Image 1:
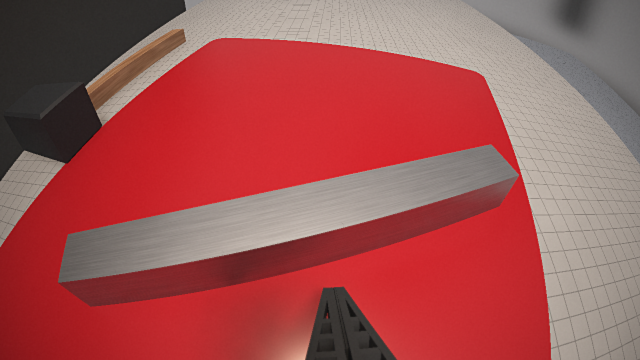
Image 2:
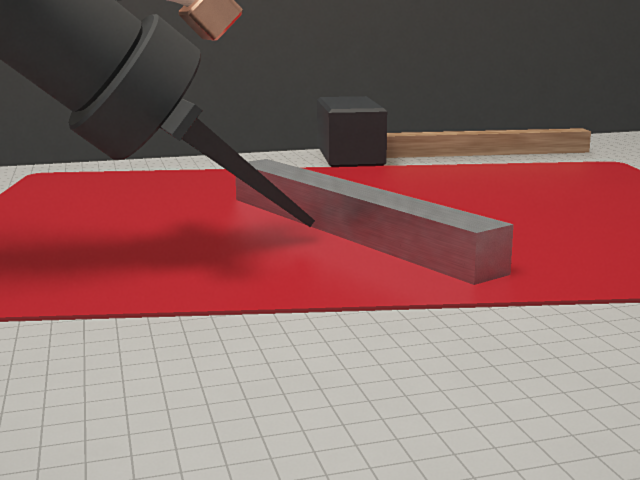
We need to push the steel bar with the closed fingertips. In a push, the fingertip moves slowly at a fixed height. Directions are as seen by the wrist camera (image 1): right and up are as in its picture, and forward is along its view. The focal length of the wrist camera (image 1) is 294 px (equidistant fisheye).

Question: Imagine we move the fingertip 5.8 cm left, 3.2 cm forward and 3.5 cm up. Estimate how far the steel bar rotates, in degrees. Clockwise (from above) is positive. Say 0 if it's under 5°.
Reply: 17

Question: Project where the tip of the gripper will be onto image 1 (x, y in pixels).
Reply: [224, 207]

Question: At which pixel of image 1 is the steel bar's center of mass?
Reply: [305, 227]

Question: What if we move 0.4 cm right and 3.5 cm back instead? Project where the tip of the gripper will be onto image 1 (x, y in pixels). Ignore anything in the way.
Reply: [350, 329]

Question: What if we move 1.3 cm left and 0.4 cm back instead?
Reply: [303, 295]

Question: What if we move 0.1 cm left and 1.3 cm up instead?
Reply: [331, 264]
